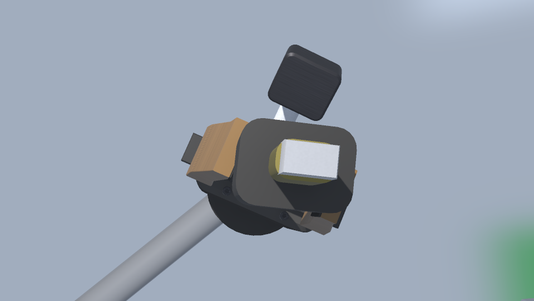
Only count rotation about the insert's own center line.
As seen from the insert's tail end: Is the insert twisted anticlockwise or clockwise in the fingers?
Clockwise
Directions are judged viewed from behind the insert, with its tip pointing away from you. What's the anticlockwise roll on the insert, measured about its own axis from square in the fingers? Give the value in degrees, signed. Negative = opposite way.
-17.2
